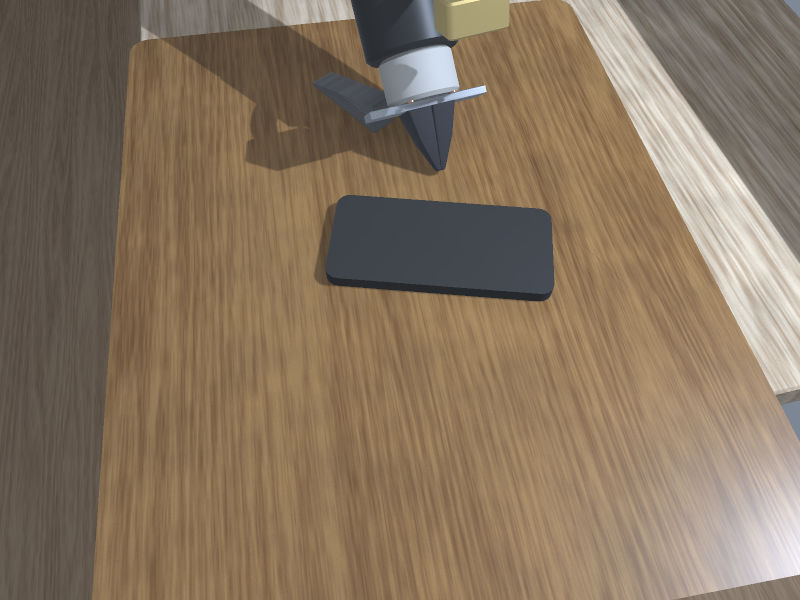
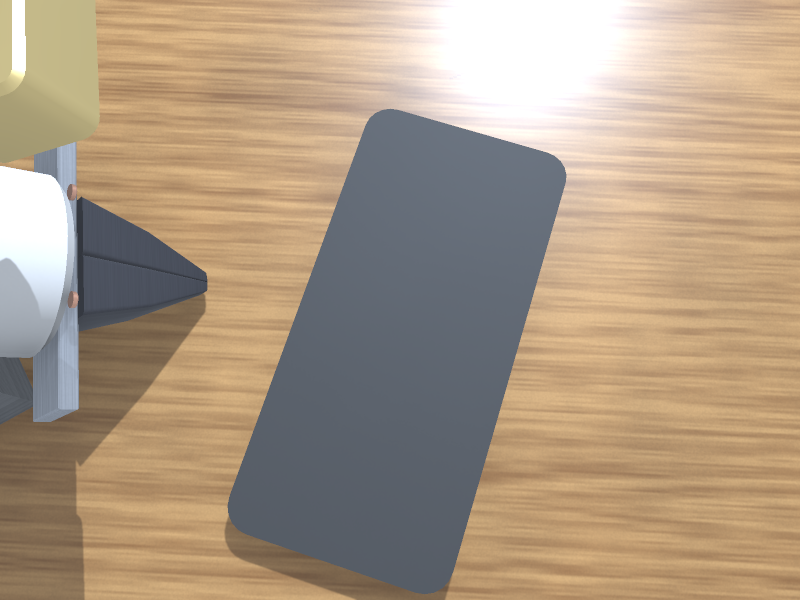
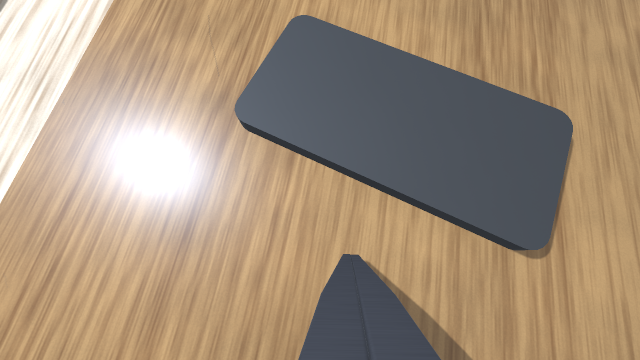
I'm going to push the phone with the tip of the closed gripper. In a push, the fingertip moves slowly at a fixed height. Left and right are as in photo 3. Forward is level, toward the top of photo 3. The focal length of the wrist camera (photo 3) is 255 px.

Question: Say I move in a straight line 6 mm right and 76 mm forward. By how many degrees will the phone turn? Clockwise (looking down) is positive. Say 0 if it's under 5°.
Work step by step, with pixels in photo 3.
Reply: The push goes from [349, 257] to [356, 111].
In photo 3, it goes mostly up.
The center of mass is at [399, 120].
The push's line passes left of the center of mass.
Pushing up, left of the center of mass, turns it clockwise.
Answer: 22
